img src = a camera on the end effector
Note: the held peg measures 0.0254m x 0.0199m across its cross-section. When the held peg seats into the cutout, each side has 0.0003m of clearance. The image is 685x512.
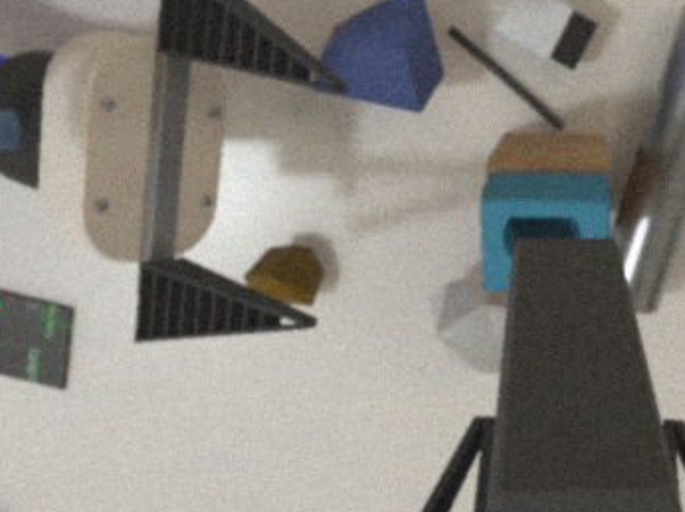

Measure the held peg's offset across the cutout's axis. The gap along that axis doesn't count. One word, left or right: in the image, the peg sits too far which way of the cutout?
right
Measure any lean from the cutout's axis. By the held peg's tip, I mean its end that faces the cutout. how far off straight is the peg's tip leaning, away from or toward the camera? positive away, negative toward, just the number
+2°
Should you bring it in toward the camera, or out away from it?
Out away from it
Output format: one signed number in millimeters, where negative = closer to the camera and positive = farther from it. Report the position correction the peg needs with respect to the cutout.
27.7
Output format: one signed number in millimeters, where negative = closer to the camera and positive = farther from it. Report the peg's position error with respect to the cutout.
-27.7
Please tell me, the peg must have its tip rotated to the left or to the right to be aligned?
To the right.
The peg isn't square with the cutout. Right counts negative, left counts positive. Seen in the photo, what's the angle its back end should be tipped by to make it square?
2°
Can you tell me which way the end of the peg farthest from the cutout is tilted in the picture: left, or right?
Right
